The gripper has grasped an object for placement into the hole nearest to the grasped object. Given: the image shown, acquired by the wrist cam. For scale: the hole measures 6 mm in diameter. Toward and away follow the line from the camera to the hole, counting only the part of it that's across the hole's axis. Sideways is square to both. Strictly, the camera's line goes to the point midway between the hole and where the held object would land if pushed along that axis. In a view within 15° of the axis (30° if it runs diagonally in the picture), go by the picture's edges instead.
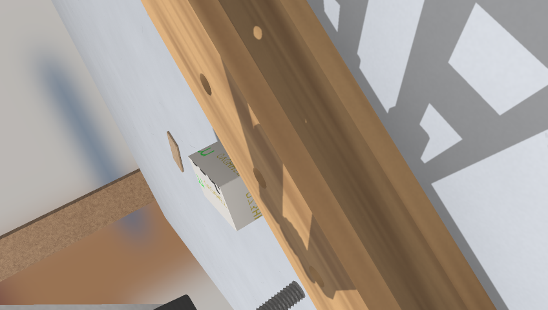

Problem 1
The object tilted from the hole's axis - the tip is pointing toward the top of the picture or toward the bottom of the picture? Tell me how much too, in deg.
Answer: up, 2°
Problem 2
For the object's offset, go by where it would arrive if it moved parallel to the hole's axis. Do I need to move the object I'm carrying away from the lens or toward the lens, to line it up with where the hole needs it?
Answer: I need to move it toward the lens.
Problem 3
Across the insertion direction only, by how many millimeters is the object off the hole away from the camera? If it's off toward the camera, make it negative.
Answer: +5.1 mm
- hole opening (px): (316, 276)
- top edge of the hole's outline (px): (309, 265)
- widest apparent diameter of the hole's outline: 26 px
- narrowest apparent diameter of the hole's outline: 7 px
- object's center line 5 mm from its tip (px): (283, 301)
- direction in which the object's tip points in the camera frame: [0.81, -0.48, 0.34]
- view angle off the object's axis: 78°
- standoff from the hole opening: 3.8 mm
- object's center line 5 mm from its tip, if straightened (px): (282, 300)
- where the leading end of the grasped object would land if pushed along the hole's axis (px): (311, 280)
